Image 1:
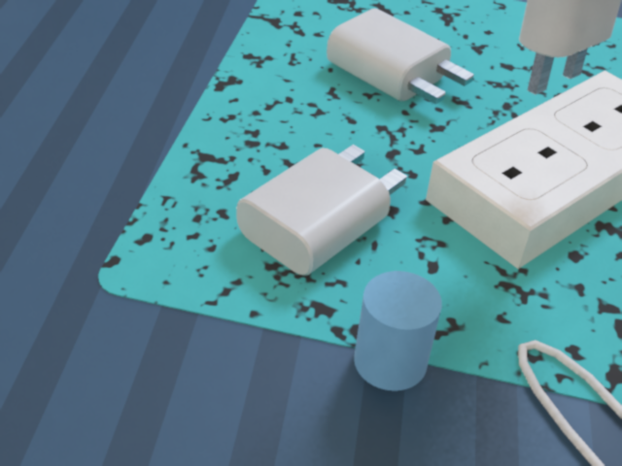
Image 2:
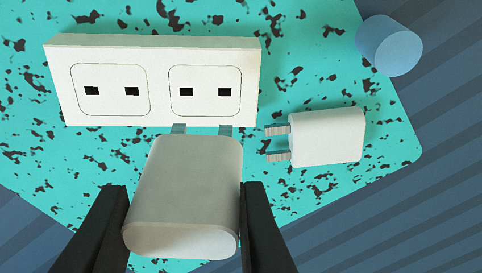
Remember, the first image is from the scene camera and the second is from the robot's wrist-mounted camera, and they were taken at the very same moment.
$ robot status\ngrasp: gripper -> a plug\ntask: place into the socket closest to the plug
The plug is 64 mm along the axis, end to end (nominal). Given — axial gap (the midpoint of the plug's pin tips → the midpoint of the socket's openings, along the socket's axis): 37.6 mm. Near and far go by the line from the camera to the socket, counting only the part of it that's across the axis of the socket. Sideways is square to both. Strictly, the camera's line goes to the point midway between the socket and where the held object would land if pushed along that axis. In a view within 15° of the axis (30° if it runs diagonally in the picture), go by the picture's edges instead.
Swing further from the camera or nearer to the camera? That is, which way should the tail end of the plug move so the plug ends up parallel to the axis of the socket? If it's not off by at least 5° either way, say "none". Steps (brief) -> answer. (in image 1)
Leading end at (554, 83)
20 mm back along its center line: (567, 32)
If it were straight, that would be at (568, 35)
The difference has a component of 3.4 px further from the camera
At about 1.39 px/mm, that's 3.4 / 1.39 = 2.4 mm
Its tail end leans asin(2.4 / 20) = 7° that way, so its leading end points nearer to the camera
Answer: Nearer
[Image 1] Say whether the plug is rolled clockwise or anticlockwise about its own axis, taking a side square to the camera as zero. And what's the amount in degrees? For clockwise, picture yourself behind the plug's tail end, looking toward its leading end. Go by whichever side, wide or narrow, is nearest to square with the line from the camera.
Clockwise, 29°
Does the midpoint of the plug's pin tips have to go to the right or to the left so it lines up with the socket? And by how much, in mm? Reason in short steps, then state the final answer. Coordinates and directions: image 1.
Leading end at (554, 83), socket at (530, 162)
Gap along the axis ≈ 37.6 mm
Pushed straight in, it lands at (530, 162)
Its miss has a component of 0.7 px to the right
Scale that way ≈ 2.57 px/mm
Offset = 0.7 / 2.57 = 0.3 mm
Answer: Left, 0.3 mm
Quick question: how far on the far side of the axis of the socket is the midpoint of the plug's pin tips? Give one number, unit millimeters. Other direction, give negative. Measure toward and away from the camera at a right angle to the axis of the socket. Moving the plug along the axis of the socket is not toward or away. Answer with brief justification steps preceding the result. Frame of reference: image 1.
Image 1: leading end at (554, 83), socket at (530, 162)
Image 2: leading end at (203, 126), socket at (205, 92)
Let g be the gap along the axis, d the offset away from image 1's camera, and s the offset to the right in image 1
s ≈ 0.3 mm
In image 1 it looks 30.2 mm out along the axis: 0.81 g + 0.59 d = 30.2
In image 2 it looks 0.0 mm across the axis (right is positive): -0.83 d - 0.56 s = 0.0
Solving: g = 37.4 mm, d = -0.2 mm
Answer: -0.2
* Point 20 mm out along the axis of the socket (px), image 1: (542, 121)
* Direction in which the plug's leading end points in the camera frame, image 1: [-0.06, 0.81, 0.59]
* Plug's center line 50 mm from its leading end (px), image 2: (186, 210)
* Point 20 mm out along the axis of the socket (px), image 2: (204, 109)
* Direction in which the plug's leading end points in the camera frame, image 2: [0.04, -0.63, 0.77]
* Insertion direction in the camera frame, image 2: [-0.06, -0.56, 0.83]
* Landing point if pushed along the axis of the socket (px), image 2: (205, 91)
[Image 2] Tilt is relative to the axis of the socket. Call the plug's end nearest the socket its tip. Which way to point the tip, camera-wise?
Away from the camera.
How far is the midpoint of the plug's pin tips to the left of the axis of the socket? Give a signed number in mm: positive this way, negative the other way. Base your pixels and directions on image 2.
0.0
